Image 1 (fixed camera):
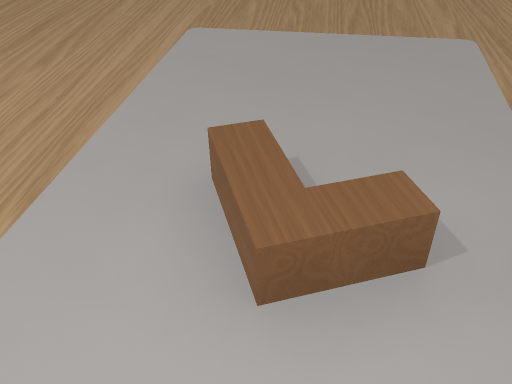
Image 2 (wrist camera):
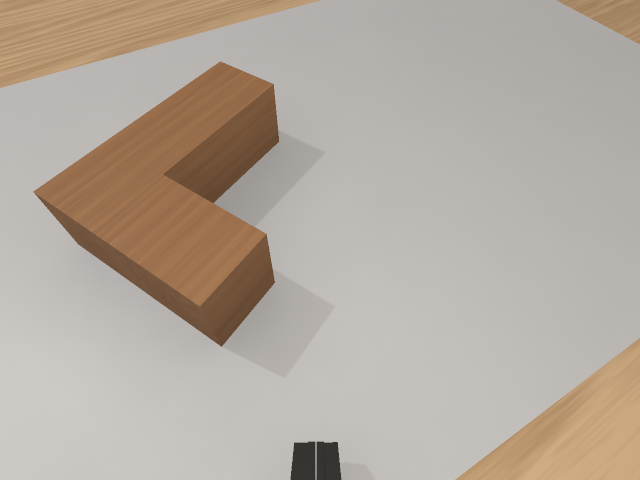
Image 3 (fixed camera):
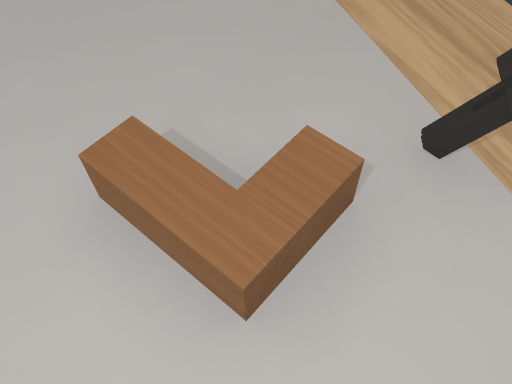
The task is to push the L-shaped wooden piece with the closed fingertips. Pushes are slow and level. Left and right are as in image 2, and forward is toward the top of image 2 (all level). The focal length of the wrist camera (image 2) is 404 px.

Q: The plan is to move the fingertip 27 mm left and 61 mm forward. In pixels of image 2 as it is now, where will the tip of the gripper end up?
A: (240, 268)

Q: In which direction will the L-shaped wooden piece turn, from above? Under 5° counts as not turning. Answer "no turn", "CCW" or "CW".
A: no turn

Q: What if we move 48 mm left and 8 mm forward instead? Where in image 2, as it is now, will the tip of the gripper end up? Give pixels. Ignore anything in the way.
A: (143, 429)
